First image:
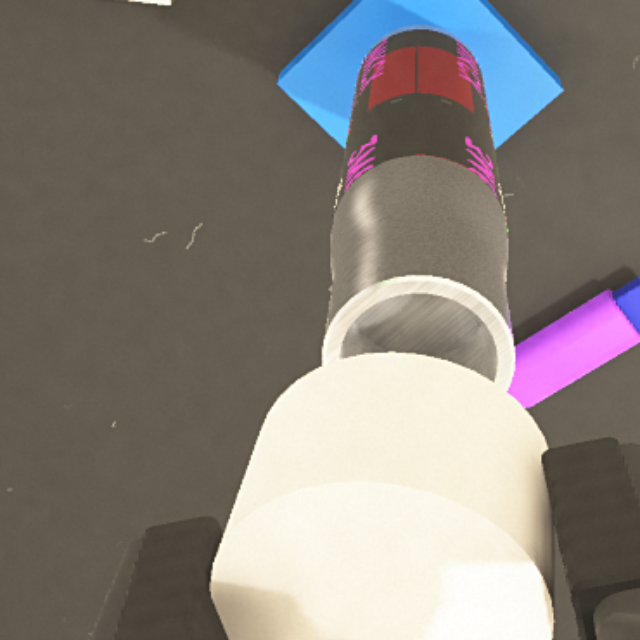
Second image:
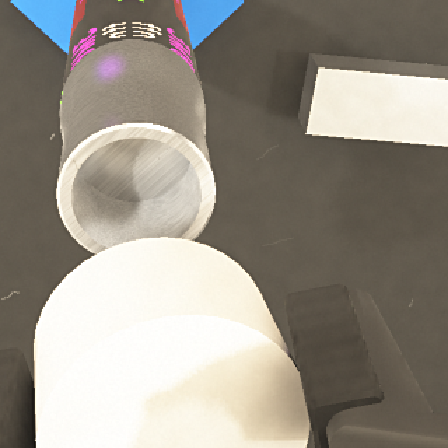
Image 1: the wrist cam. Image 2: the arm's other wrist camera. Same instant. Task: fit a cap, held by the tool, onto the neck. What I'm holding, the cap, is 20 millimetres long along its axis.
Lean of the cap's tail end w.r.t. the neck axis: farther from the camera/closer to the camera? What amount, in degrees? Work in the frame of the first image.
Farther, 4 deg
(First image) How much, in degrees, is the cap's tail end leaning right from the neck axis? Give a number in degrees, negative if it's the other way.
-6
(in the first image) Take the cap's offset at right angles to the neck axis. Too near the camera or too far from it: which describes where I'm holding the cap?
Too near the camera.
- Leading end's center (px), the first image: (403, 472)
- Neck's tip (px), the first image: (418, 362)
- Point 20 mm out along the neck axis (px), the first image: (418, 451)
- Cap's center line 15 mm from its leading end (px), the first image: (386, 575)
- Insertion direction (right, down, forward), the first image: [0.01, -0.43, 0.90]
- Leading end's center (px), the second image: (153, 343)
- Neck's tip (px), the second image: (136, 197)
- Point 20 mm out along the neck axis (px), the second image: (139, 260)
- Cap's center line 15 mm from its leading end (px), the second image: (170, 411)
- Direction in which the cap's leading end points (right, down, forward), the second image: [-0.16, -0.32, 0.94]
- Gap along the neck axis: 32.0 mm
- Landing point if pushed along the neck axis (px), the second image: (146, 227)
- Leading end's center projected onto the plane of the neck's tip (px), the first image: (407, 325)
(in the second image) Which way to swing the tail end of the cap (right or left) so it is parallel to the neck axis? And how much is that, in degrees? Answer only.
Left, 6 deg
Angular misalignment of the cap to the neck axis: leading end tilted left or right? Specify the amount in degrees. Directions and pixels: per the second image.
Left, 6 deg
